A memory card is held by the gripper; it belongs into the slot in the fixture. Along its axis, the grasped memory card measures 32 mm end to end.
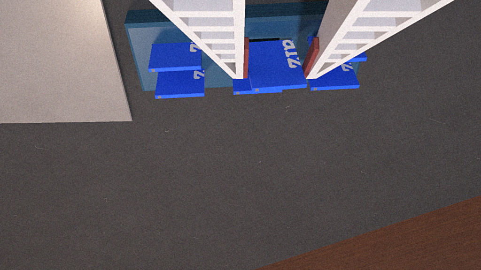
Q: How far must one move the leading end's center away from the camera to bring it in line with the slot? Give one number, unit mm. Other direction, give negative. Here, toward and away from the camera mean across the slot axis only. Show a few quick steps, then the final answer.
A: Leading end at (267, 42), slot at (254, 41)
Gap along the axis ≈ 3.8 mm
Pushed straight in, it lands at (267, 38)
Its miss has a component of 0.7 px towards the camera
Scale that way ≈ 1.73 px/mm
Offset = 0.7 / 1.73 = 0.4 mm
So: 0.4
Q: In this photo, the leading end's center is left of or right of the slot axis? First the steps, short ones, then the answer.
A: Leading end at (267, 42), slot at (254, 41)
Gap along the axis ≈ 3.8 mm
Pushed straight in, it lands at (267, 38)
Its miss has a component of 12.4 px right
Scale that way ≈ 2.04 px/mm
Offset = 12.4 / 2.04 = 6.1 mm
So: right
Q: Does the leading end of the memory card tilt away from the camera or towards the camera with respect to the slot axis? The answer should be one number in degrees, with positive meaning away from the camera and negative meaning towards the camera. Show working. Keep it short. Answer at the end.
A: Leading end at (267, 42)
30 mm back along its center line: (278, 85)
If it were straight, that would be at (275, 82)
The difference has a component of 3.5 px away from the camera
At about 1.76 px/mm, that's 3.5 / 1.76 = 2.0 mm
Its rear end leans asin(2.0 / 30) = 4° that way, so its leading end points towards the camera
So: -4
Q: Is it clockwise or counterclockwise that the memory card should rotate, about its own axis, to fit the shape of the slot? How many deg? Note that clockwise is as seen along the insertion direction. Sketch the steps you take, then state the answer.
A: Across its leading end, its midline runs from (243, 44) to (292, 41)
Matched to the slot, that would run from (243, 44) to (292, 40)
So it's rolled about 1° clockwise
So: 1° counterclockwise
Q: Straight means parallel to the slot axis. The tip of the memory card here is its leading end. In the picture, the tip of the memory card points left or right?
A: left
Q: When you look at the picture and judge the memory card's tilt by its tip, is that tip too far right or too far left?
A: The tip is too far left.
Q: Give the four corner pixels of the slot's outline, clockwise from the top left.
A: (230, 40), (279, 37), (279, 42), (230, 44)
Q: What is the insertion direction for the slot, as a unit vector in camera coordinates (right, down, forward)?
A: [-0.06, -0.74, 0.67]
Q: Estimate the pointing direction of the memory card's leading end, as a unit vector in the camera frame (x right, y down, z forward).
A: [-0.12, -0.77, 0.63]
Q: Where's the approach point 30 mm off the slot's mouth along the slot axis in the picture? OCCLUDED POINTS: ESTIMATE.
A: (260, 79)
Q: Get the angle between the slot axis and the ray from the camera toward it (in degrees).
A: 34
